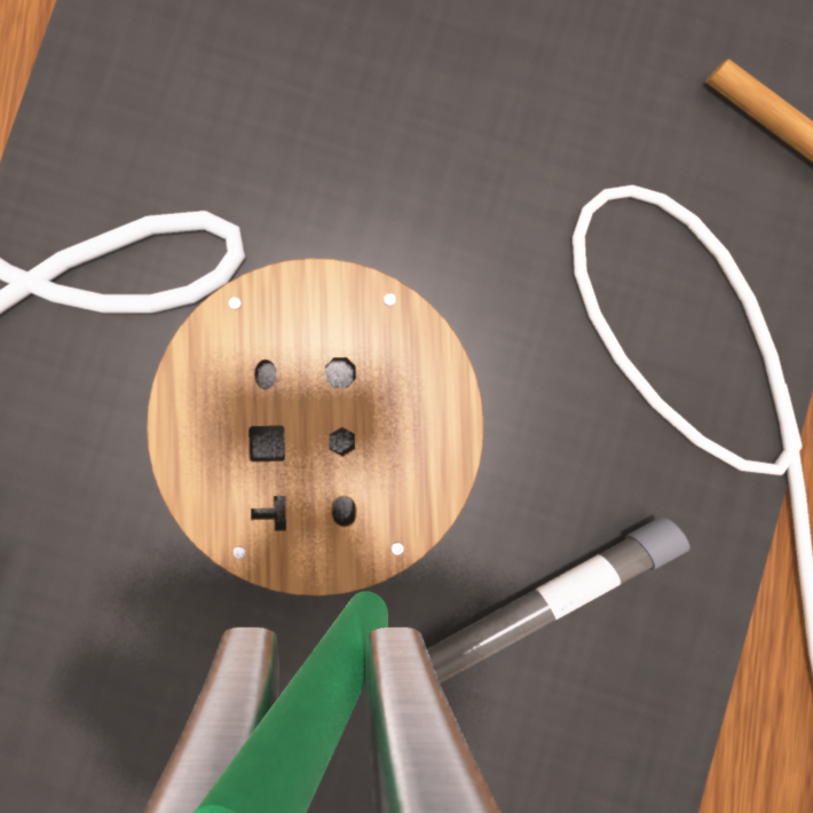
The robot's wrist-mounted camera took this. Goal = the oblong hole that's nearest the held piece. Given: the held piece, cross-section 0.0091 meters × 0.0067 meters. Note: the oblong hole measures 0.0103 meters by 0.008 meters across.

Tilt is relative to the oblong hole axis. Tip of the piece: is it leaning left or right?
Right.
